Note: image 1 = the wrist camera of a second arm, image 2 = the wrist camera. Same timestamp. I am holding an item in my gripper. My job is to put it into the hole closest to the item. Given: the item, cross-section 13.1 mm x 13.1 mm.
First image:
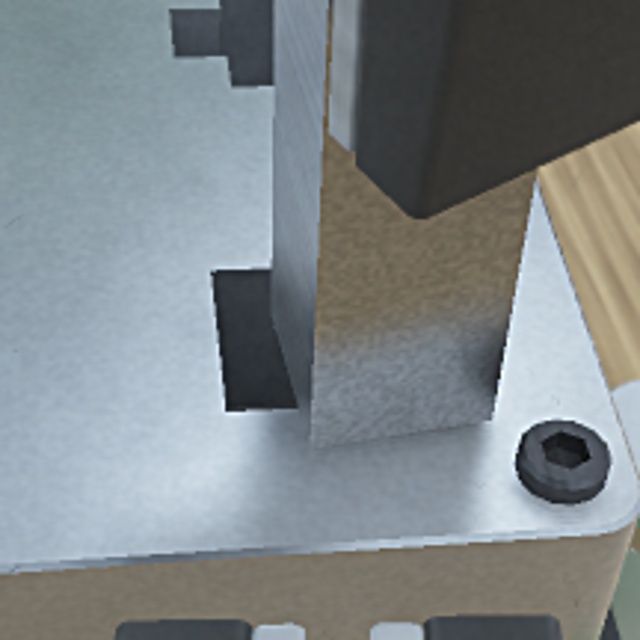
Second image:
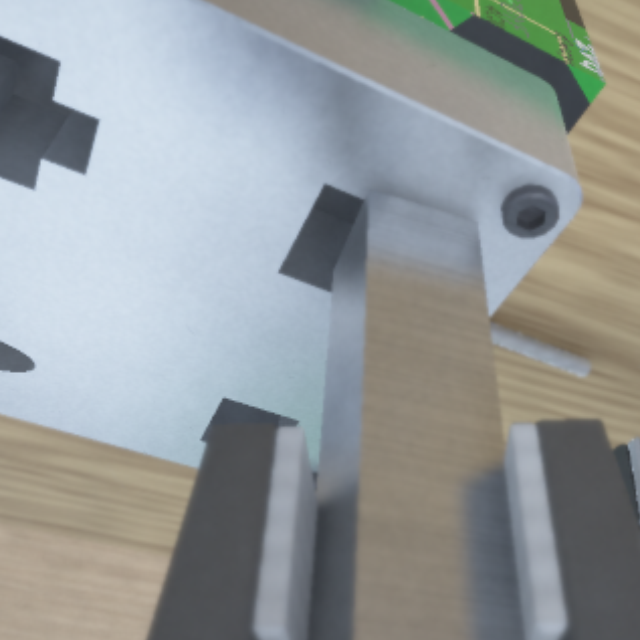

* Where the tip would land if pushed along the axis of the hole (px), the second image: (403, 243)
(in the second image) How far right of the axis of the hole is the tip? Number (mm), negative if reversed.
5.4
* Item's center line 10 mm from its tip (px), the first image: (388, 264)
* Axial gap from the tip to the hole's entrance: 0.6 mm
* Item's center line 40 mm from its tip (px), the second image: (408, 571)
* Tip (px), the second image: (403, 246)
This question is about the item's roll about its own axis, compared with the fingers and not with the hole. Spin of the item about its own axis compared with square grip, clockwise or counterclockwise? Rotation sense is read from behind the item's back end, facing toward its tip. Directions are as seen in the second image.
Clockwise
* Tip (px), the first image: (378, 365)
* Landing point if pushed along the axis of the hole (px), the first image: (378, 371)
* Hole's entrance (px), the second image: (357, 253)
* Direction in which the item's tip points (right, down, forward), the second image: [-0.01, -0.73, 0.68]
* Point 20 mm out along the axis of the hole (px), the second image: (346, 379)
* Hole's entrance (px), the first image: (318, 333)
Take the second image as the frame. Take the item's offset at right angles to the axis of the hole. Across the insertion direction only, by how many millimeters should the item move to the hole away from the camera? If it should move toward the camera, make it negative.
+1.8 mm
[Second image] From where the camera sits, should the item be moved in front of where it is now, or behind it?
behind
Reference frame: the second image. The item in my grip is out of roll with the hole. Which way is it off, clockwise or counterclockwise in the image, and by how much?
Counterclockwise, by 5.9°.
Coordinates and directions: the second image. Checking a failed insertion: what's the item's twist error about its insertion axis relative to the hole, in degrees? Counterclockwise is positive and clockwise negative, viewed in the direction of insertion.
5.9°
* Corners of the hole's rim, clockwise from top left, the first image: (210, 270), (401, 262), (434, 400), (225, 412)
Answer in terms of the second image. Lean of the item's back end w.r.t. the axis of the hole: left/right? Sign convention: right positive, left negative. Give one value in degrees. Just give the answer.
1.4
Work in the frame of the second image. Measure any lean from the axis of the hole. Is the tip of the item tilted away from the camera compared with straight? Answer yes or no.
no
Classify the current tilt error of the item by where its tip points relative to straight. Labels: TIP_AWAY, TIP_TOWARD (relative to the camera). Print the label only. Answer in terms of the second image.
TIP_TOWARD
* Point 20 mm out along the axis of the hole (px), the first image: (334, 108)
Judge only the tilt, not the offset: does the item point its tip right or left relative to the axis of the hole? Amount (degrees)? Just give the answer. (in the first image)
Right, 1.0°
